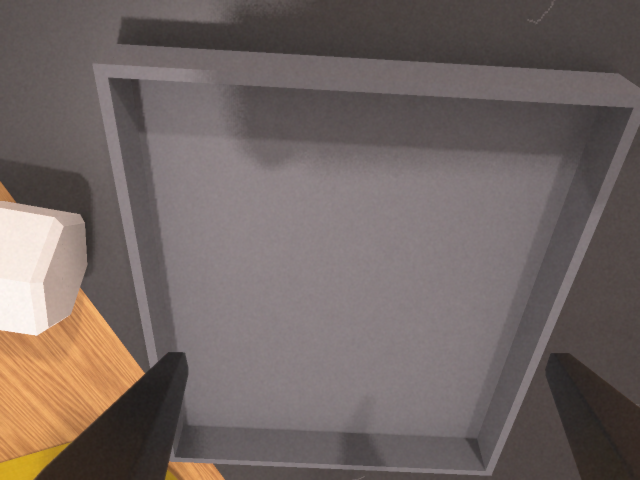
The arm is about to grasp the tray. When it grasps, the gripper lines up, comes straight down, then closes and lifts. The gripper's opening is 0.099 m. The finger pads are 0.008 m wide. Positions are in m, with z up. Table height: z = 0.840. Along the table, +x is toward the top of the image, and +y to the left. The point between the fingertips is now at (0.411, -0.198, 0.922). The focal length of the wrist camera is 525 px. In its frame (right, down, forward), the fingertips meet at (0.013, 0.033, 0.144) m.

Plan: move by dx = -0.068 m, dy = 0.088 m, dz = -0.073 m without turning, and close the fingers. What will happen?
It's held firmly, and lifts cleanly.

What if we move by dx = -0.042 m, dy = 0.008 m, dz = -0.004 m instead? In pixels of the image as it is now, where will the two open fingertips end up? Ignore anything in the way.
(183, 437) and (486, 439)

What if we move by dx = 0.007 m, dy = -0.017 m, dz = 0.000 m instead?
(247, 343) and (619, 343)
